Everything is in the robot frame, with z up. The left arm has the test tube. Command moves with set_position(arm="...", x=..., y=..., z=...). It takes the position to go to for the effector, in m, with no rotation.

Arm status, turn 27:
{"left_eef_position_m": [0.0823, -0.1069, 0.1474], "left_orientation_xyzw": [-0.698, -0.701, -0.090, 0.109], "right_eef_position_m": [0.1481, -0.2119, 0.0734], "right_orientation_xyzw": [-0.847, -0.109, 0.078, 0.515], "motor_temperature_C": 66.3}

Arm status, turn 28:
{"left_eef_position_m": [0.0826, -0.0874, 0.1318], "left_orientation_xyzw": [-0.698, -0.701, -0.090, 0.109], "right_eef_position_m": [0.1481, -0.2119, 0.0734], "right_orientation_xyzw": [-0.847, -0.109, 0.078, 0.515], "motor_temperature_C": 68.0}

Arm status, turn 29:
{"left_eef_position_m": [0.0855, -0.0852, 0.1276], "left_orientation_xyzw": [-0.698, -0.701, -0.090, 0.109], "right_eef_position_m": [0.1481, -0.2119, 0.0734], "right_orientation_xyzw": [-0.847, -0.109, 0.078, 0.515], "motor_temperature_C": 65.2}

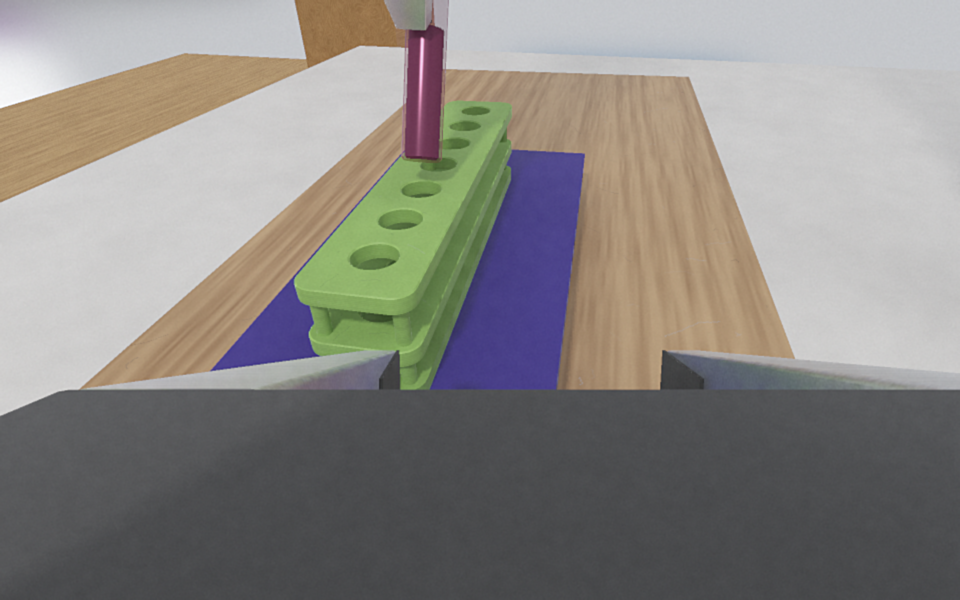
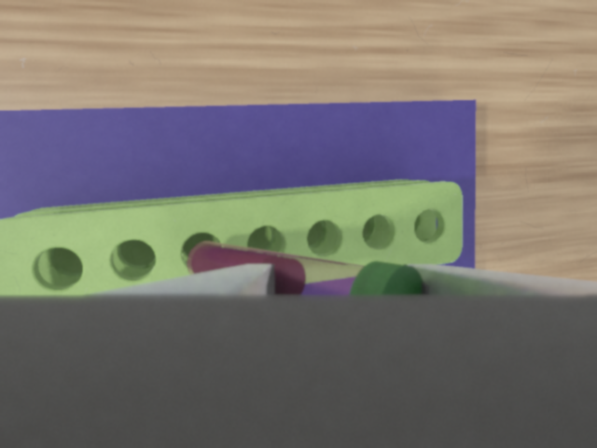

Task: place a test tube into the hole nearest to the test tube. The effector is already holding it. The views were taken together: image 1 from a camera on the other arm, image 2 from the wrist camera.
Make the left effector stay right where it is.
set_position(arm="left", x=0.0855, y=-0.0852, z=0.1276)
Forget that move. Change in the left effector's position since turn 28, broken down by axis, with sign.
[0.0029, 0.0022, -0.0042]
